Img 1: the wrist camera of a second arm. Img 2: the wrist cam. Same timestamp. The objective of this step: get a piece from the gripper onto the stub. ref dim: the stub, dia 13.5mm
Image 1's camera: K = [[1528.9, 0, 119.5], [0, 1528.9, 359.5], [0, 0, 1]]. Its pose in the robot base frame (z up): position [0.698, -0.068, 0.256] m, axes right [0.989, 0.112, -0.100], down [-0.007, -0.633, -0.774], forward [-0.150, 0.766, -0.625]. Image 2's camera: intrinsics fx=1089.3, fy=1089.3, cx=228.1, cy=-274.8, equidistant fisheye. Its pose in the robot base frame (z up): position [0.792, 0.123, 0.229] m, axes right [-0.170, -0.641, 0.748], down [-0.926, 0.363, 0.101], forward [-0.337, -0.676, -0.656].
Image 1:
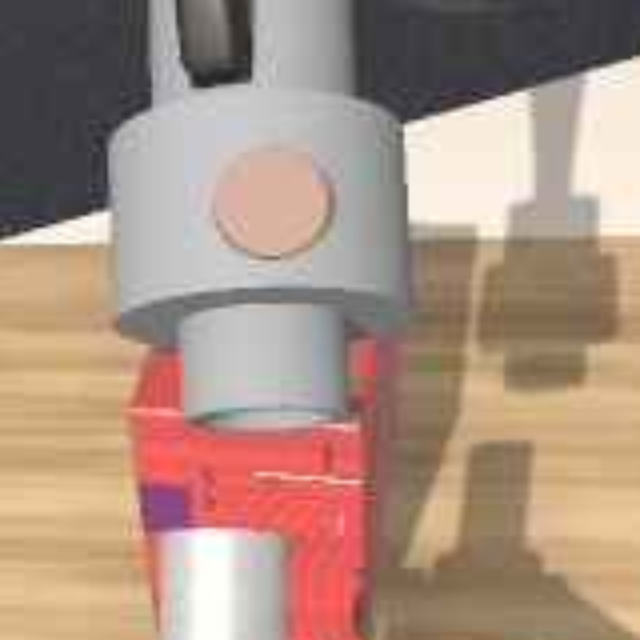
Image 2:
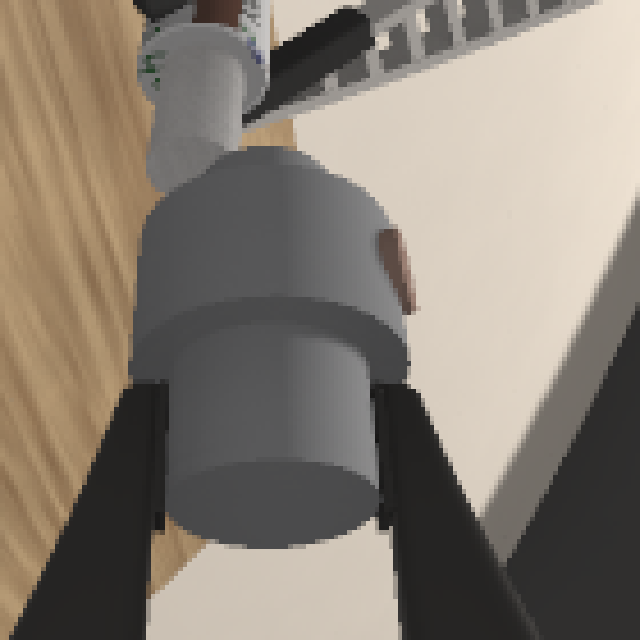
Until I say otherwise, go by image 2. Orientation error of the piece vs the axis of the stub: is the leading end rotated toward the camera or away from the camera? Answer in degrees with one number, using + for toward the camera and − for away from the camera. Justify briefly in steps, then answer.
If it were straight, the piece would be seen about 45° from end-on
It's seen about 47° from end-on
Its back end leans 47 - 45 = 2° away from the camera, so its leading end points toward the camera
Answer: 2
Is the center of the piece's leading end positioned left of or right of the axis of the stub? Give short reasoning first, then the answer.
Leading end at (264, 190), stub at (192, 170)
Gap along the axis ≈ 10.8 mm
Pushed straight on, it lands at (266, 136)
Its miss has a component of 71.4 px right
Scale that way ≈ 7.07 px/mm
Offset = 71.4 / 7.07 = 10.1 mm
Answer: right
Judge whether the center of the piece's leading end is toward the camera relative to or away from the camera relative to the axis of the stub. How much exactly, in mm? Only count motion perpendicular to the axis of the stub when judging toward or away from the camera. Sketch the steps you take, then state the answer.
Image 2: leading end at (264, 190), stub at (192, 170)
Image 1: leading end at (265, 420), stub at (222, 536)
Let g be the gap along the axis, d the offset away from image 2's camera, and s the offset to the right in image 2
s ≈ 10.1 mm
In image 2 it looks 1.7 mm out along the axis: 0.7 g + 0.72 d - 0.03 s = 1.7
In image 1 it looks 12.0 mm out along the axis: 0.99 g - 0.03 d + 0.1 s = 12.0
Solving: g = 10.9 mm, d = -7.8 mm
Answer: 7.8 mm toward
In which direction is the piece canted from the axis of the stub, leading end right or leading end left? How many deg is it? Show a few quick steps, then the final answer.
Leading end at (264, 190)
30 mm back along its center line: (269, 375)
If it were straight, that would be at (259, 370)
The difference has a component of 10.8 px right
At about 8.97 px/mm, that's 10.8 / 8.97 = 1.2 mm
Its back end leans asin(1.2 / 30) = 2° that way, so its leading end points left
Answer: 2° left
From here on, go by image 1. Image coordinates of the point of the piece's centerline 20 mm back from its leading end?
(258, 234)
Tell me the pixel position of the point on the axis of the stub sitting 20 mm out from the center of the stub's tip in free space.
(224, 358)
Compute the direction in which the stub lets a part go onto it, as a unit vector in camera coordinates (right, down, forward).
[-0.03, 0.98, -0.22]
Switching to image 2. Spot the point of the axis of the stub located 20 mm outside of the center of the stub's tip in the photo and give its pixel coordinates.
(181, 273)
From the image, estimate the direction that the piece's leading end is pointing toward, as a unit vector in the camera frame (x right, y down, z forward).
[0.01, -0.38, 0.92]
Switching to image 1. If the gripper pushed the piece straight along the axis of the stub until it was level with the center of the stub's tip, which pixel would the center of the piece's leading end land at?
(264, 524)
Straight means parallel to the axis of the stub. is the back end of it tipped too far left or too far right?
left
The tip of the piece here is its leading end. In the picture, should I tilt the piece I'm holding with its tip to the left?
Yes
